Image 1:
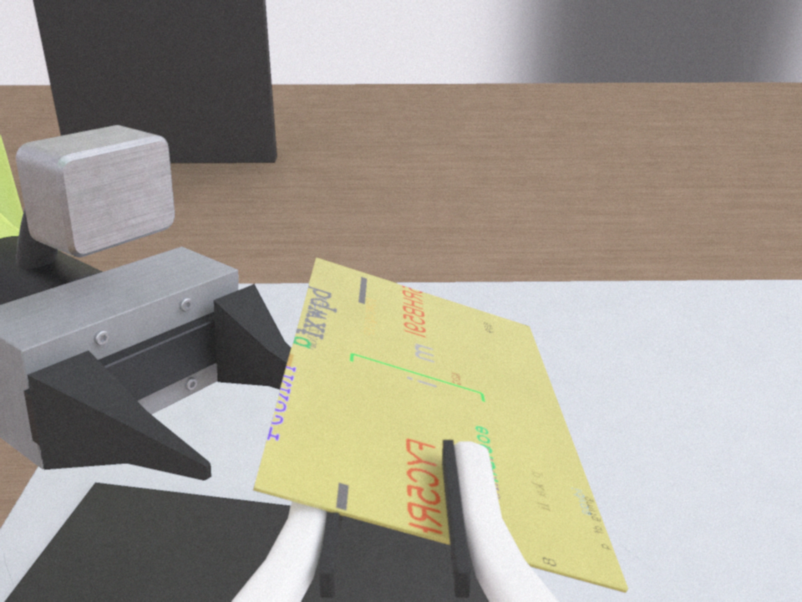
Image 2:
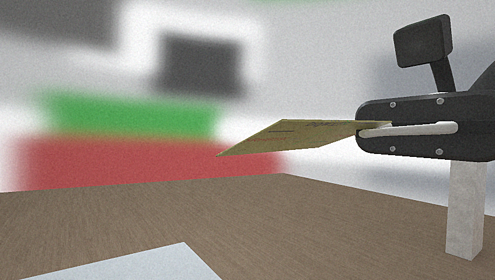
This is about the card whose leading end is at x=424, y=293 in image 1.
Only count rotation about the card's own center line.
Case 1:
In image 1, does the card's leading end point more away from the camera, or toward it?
away
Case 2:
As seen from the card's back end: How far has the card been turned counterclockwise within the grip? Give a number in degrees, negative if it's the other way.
-19
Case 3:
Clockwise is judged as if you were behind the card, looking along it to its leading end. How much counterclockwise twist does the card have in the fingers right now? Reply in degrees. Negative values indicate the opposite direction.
-19
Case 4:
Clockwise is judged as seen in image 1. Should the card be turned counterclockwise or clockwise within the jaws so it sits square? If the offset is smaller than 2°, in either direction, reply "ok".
counterclockwise
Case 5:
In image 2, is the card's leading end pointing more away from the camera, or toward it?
toward
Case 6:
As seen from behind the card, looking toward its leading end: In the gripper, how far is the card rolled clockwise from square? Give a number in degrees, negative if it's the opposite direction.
19
